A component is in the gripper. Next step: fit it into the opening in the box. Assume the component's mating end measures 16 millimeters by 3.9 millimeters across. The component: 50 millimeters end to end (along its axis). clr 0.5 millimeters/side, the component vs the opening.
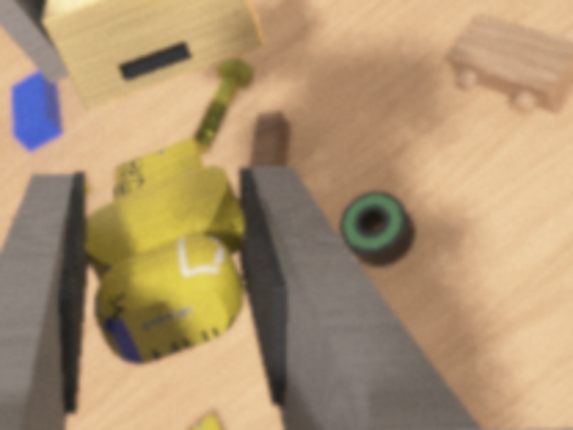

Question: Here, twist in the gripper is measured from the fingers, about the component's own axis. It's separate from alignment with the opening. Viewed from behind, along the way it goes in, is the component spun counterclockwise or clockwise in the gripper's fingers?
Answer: counterclockwise
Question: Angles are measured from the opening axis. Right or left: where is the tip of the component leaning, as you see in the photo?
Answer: left
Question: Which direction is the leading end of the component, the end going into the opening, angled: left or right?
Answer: left
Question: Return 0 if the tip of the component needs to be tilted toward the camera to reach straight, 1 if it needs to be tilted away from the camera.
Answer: 0
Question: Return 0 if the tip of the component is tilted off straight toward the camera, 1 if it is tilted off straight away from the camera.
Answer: 1
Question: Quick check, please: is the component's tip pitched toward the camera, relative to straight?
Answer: No
